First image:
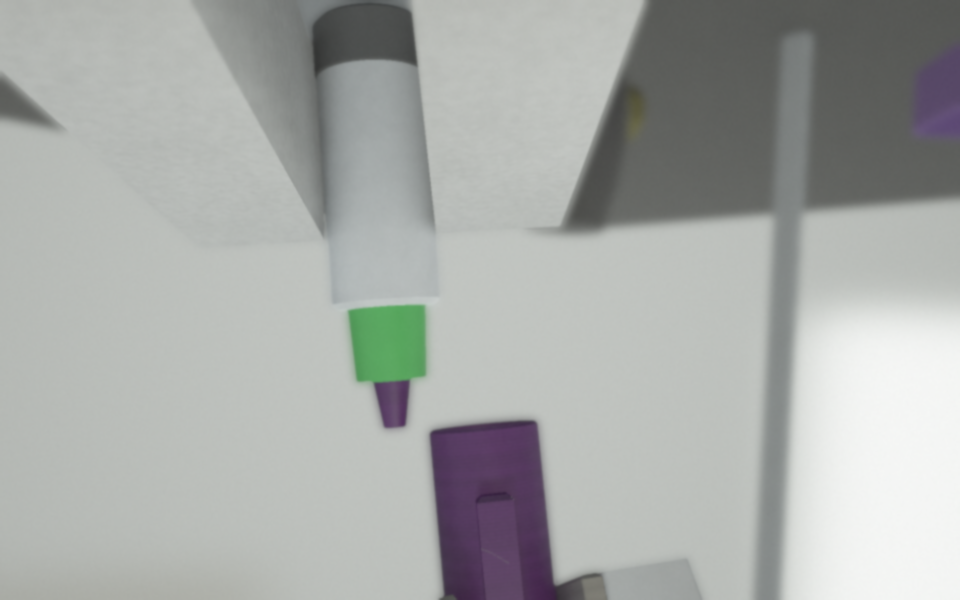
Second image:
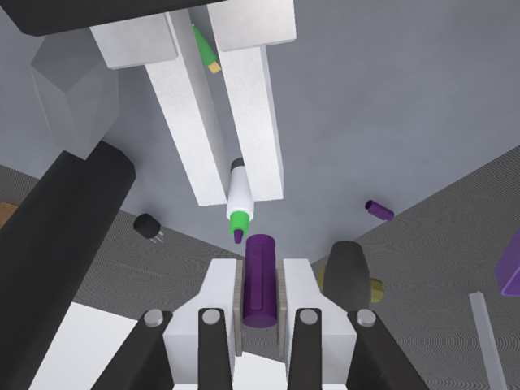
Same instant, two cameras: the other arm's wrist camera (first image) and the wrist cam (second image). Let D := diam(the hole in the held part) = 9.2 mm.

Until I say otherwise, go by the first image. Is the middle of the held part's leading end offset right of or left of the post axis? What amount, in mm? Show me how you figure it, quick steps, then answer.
Leading end at [483, 424], post at [395, 427]
Gap along the axis ≈ 0.4 mm
Pushed straight on, it lands at [482, 420]
Its miss has a component of 88.1 px right
Scale that way ≈ 9.87 px/mm
Offset = 88.1 / 9.87 = 8.9 mm
Answer: 8.9 mm right
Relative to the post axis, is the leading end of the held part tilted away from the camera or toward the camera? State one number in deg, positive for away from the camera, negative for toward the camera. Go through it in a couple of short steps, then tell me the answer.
Leading end at [483, 424]
10 mm back along its center line: [492, 524]
If it were straight, that would be at [490, 523]
The difference has a component of 1.1 px toward the camera
At about 2.27 px/mm, that's 1.1 / 2.27 = 0.5 mm
Its tail end leans asin(0.5 / 10) = 3° that way, so its leading end points away from the camera
Answer: 3
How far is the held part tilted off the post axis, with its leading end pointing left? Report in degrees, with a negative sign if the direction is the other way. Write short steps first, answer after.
Leading end at [483, 424]
10 mm back along its center line: [492, 524]
If it were straight, that would be at [490, 523]
The difference has a component of 2.0 px right
At about 9.9 px/mm, that's 2.0 / 9.9 = 0.2 mm
Its tail end leans asin(0.2 / 10) = 1° that way, so its leading end points left
Answer: 1
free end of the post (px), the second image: [237, 242]
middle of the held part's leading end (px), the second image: [260, 241]
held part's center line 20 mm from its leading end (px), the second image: [260, 290]
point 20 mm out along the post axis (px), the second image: [234, 291]
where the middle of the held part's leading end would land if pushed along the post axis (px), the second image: [260, 241]
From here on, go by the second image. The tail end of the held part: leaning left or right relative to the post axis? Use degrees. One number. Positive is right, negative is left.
1
